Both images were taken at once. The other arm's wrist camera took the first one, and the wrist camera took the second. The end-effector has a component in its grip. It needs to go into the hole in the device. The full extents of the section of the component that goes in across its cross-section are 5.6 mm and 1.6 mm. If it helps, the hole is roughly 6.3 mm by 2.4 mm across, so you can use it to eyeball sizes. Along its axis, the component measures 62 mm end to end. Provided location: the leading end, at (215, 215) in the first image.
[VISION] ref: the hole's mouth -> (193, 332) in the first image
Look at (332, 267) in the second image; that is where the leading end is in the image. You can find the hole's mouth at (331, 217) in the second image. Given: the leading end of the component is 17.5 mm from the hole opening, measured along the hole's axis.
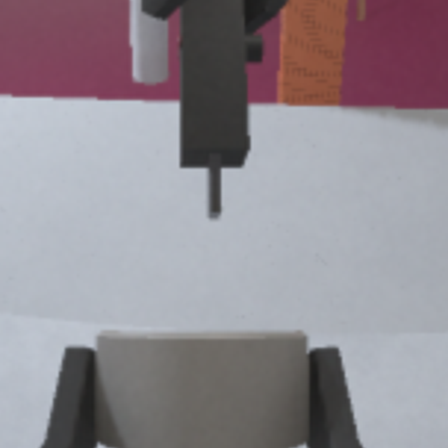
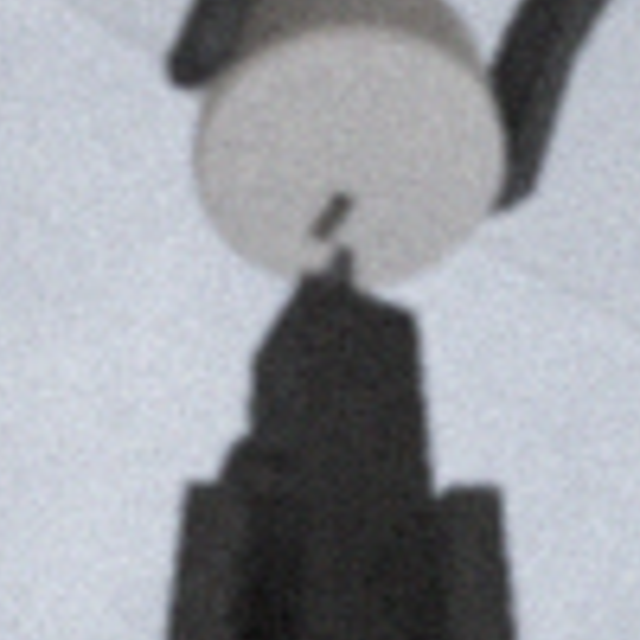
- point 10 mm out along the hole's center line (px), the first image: (194, 268)
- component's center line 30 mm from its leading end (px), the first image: (210, 38)
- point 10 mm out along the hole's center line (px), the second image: (333, 275)
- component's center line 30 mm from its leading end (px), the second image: (337, 523)
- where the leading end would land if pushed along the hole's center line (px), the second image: (329, 165)
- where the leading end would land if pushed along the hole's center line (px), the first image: (215, 332)
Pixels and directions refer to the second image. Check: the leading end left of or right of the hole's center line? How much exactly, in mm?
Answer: 0 mm
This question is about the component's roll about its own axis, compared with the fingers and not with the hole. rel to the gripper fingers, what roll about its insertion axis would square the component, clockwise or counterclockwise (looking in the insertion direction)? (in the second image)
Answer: counterclockwise
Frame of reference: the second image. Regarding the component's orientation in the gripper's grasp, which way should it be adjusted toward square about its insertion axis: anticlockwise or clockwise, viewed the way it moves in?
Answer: Anticlockwise
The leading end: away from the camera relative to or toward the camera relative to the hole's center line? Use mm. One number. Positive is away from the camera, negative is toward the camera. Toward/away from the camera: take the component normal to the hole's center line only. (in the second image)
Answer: -6
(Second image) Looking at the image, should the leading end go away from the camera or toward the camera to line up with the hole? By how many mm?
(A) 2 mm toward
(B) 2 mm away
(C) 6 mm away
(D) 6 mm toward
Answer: C
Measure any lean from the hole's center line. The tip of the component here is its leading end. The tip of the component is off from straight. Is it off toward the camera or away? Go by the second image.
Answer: toward
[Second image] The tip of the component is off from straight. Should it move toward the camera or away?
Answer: away
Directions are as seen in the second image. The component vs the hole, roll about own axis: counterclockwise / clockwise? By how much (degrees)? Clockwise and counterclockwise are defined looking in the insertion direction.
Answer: Unclear from this view: somewhere between 15° clockwise and 18° counterclockwise. I'd look again from closer, or from another side.
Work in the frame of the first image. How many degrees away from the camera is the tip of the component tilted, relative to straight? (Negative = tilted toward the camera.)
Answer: -2°
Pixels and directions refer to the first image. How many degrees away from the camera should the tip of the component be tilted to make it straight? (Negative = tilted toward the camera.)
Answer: 2°
